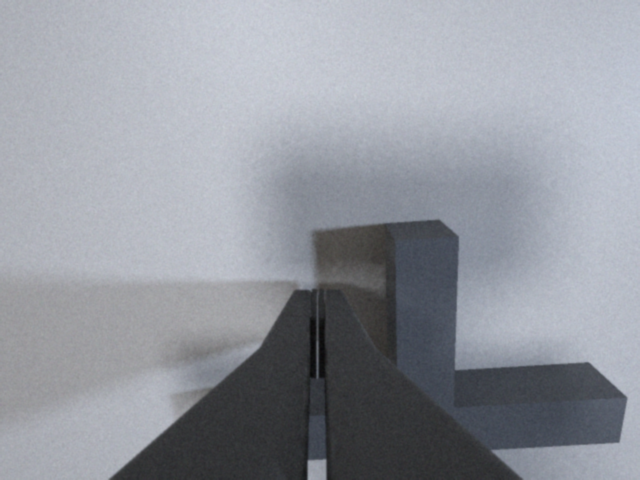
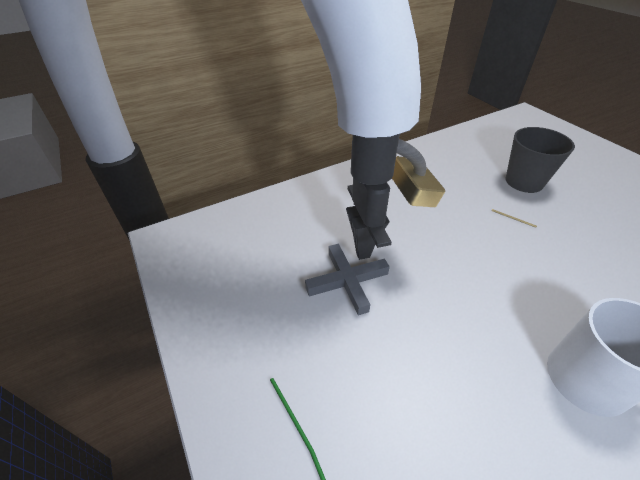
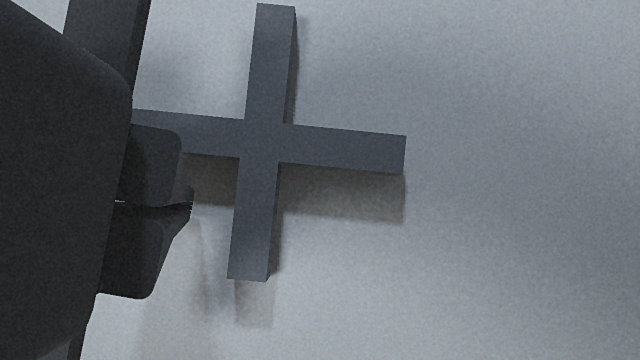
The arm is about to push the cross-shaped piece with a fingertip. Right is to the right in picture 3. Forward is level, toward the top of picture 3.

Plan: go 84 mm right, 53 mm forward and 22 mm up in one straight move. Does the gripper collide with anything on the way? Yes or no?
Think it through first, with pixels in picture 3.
Path of the gripper's tip: [173, 202] to [402, 45]
Height above the table: 8 mm to 30 mm
After 21 mm, a finger hits the cross-shaped piece at [198, 152].
Answer: Yes
